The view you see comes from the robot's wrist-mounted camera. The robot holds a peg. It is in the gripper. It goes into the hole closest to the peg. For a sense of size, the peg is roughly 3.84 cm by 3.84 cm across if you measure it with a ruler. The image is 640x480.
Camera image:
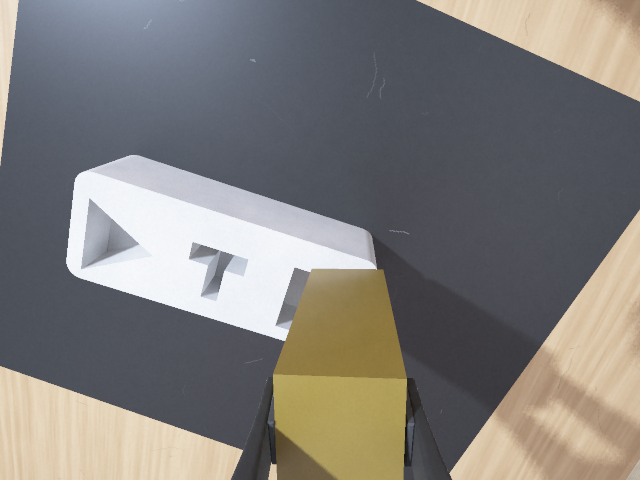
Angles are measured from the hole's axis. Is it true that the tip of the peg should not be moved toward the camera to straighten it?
No

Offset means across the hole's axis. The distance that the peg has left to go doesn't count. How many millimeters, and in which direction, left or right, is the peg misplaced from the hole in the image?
16.0 mm, right

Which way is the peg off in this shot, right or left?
It's off to the right.

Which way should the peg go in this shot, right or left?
It should go left.

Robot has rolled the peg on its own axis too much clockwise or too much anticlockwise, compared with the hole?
anticlockwise

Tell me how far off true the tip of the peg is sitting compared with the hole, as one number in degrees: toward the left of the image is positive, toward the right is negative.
-1.8°

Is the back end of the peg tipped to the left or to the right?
left

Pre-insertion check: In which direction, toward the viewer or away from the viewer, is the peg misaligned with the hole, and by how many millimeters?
Toward the viewer, 7.3 mm

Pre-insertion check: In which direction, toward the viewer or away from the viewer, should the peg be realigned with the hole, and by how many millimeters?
Away from the viewer, 7.3 mm

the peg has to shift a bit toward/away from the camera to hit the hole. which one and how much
away, 7.3 mm
